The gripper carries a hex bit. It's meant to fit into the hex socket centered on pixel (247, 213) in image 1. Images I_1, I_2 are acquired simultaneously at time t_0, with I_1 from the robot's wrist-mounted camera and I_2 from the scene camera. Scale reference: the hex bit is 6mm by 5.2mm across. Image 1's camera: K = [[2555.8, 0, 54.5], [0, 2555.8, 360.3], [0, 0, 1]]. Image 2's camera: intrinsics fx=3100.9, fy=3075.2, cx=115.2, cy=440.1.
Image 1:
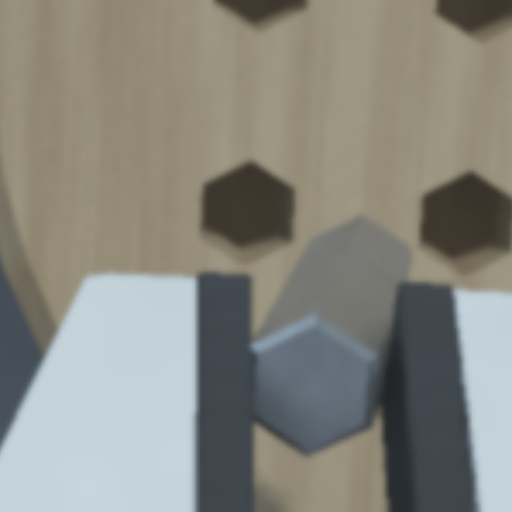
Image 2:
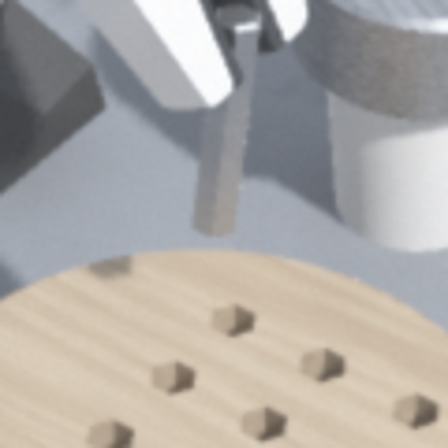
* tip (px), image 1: (359, 270)
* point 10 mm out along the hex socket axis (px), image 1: (255, 239)
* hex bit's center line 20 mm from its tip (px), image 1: (329, 341)
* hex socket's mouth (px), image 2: (232, 320)
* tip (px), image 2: (213, 225)
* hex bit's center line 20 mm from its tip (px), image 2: (230, 88)
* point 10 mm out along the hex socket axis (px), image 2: (234, 263)
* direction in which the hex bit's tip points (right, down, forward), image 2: [-0.08, 0.77, 0.63]
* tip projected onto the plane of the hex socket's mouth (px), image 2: (211, 342)
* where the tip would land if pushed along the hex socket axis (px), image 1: (331, 214)
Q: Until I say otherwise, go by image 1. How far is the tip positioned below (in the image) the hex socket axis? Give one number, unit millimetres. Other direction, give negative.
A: 0.1
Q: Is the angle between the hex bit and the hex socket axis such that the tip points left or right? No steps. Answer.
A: right
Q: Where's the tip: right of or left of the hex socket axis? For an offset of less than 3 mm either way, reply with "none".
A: right
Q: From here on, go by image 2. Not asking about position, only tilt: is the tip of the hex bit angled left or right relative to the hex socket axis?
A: left
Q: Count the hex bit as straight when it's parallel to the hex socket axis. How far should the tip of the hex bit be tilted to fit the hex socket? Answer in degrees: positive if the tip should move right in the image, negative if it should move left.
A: +5°
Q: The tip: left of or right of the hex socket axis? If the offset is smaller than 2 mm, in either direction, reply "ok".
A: left
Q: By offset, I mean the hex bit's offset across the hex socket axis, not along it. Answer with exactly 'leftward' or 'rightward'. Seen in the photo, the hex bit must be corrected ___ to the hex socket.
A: rightward
